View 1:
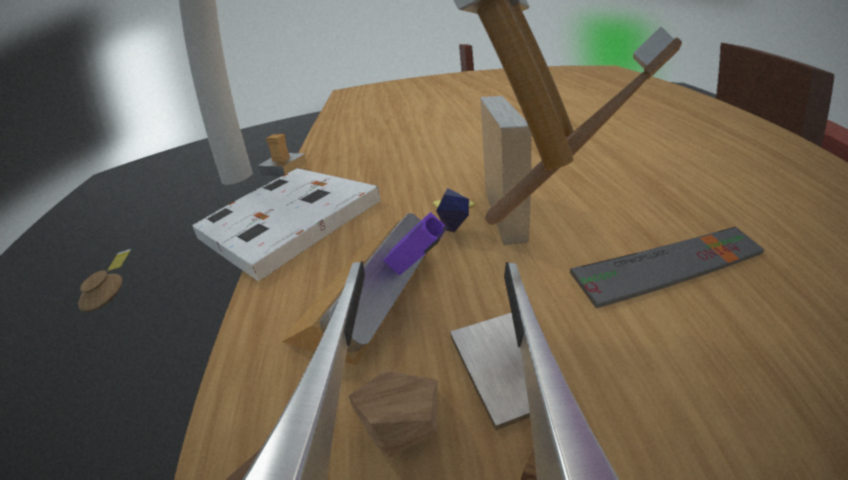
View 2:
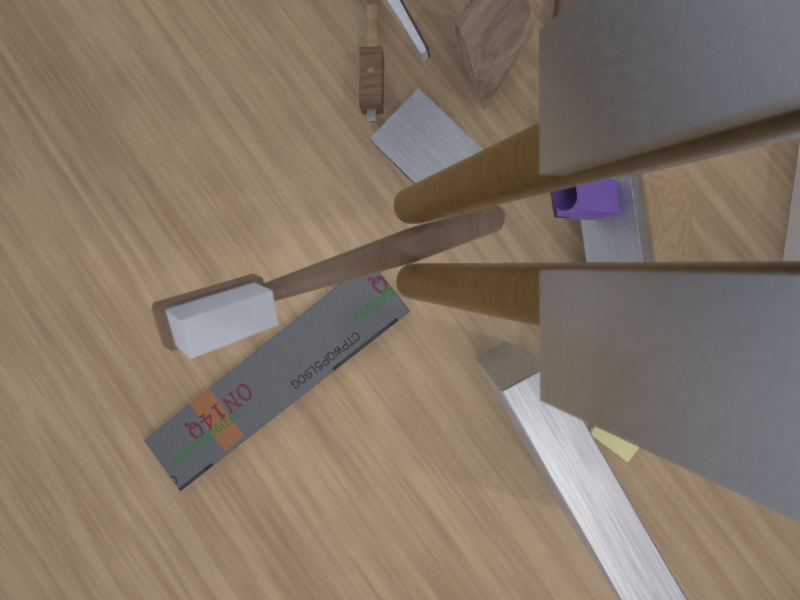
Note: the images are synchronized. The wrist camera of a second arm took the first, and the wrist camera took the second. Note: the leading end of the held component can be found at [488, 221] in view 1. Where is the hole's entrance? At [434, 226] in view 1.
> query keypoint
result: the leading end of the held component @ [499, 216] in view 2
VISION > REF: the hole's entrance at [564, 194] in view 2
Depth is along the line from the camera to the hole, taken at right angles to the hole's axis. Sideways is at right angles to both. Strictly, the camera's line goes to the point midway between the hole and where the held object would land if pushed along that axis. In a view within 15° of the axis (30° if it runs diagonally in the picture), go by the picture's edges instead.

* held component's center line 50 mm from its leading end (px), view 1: [558, 156]
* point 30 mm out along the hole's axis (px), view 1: [470, 194]
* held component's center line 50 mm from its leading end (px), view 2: [420, 242]
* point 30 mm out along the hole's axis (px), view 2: [525, 189]
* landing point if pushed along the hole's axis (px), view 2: [529, 218]
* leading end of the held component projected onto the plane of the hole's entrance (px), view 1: [461, 243]

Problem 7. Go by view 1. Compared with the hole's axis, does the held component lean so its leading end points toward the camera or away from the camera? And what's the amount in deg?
toward, 13 degrees

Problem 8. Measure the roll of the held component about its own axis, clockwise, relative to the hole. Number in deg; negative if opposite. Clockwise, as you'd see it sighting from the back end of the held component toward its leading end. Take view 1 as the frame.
20

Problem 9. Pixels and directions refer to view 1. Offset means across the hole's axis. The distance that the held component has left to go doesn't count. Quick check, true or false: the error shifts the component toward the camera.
False

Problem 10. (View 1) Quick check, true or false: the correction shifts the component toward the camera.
True

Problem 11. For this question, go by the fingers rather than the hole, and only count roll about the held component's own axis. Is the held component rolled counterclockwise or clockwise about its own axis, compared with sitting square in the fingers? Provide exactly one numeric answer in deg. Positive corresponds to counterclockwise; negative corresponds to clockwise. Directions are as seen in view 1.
-12

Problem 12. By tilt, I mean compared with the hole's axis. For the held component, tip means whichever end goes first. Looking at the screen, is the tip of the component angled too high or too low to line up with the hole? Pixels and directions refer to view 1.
Too low

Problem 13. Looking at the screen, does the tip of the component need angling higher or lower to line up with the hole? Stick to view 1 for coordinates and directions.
Higher
